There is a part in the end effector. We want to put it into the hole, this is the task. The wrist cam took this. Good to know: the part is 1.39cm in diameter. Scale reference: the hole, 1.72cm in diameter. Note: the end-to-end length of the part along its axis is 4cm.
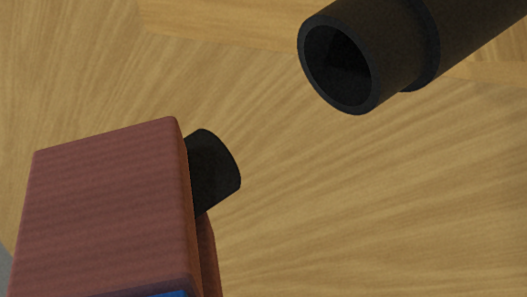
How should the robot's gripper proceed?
Shift the part 2.2 mm toward the top of the picture and 5.1 mm toward the viewer. Then guide it straight in.
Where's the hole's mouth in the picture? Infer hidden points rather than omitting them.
(336, 66)
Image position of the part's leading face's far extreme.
(210, 164)
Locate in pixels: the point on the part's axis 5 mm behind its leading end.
(198, 172)
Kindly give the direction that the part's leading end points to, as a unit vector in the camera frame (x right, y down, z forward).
[0.83, -0.54, 0.17]
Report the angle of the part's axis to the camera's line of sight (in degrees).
70°
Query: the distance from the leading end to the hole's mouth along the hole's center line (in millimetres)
27.5 mm
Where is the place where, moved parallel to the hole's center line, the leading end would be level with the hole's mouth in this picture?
(329, 84)
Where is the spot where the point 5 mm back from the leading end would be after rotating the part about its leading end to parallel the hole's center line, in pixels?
(198, 172)
